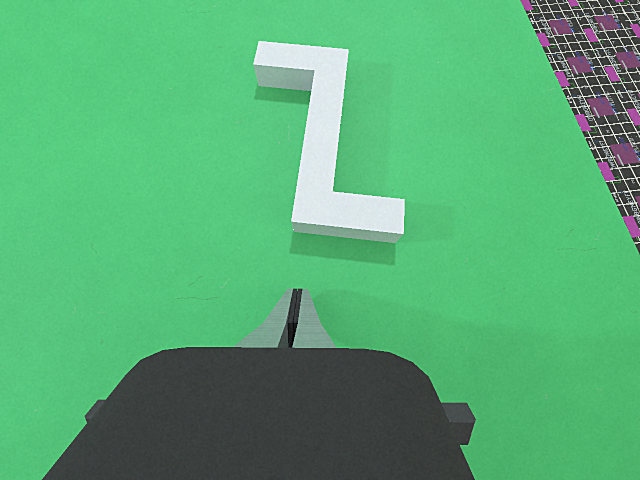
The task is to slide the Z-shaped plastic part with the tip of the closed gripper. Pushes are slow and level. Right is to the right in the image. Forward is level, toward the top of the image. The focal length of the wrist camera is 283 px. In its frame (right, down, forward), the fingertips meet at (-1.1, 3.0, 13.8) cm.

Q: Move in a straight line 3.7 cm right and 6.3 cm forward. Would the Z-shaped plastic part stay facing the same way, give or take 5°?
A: No.

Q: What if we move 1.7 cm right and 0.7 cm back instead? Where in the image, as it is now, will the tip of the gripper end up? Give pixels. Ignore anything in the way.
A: (334, 315)

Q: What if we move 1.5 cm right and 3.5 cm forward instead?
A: (328, 233)
